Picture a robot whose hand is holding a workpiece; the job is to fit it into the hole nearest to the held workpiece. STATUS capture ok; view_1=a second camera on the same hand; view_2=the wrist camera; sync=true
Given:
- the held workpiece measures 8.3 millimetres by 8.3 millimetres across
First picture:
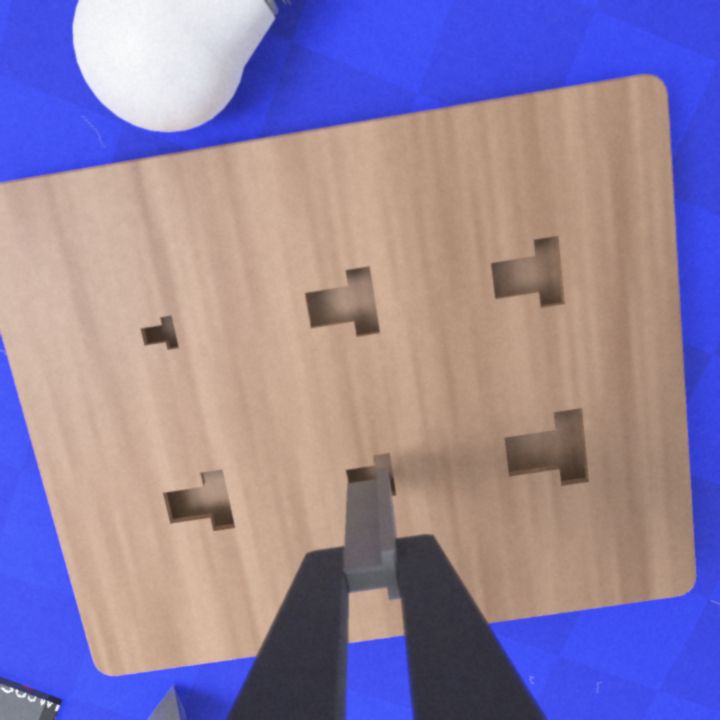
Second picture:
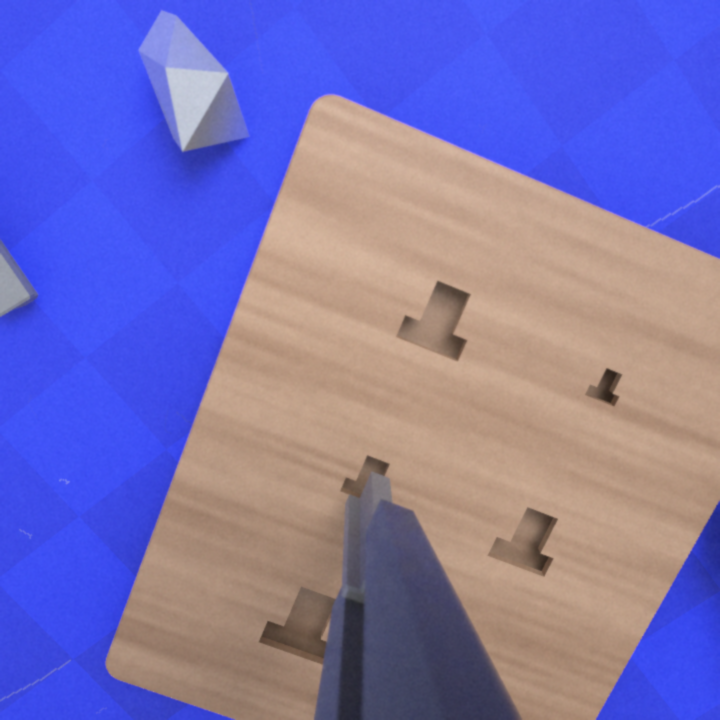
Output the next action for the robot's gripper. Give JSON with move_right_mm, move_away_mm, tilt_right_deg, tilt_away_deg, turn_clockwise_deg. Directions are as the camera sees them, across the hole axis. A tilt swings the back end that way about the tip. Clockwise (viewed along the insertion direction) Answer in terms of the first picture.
{"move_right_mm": 0.2, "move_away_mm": 0.4, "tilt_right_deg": 0, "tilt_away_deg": 0, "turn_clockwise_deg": 0}
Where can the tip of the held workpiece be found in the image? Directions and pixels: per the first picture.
(369, 488)
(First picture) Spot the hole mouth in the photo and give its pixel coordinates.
(370, 477)
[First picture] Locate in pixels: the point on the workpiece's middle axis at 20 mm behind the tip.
(371, 536)
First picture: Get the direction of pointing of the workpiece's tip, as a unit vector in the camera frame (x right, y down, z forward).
[0.00, -0.23, 0.97]
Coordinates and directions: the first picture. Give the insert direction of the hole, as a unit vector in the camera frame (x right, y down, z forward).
[0.00, -0.23, 0.97]
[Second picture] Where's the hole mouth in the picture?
(369, 479)
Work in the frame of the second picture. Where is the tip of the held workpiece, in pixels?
(372, 492)
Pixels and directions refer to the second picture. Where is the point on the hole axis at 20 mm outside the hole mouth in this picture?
(371, 524)
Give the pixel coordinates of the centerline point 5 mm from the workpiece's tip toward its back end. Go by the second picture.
(373, 503)
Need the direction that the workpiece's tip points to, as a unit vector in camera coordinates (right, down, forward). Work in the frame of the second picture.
[0.00, -0.24, 0.97]
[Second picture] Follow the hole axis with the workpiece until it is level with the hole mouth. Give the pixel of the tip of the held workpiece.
(371, 479)
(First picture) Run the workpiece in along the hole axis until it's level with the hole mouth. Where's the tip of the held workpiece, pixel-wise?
(369, 476)
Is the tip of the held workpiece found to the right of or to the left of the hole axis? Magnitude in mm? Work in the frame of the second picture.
right, 0.4 mm
